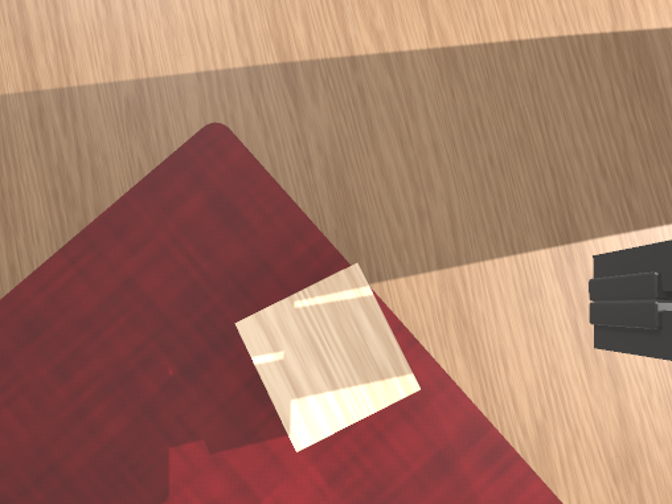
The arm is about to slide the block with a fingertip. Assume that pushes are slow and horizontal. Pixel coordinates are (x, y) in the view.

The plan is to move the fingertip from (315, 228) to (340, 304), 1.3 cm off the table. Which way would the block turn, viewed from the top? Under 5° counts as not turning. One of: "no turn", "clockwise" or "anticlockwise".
clockwise
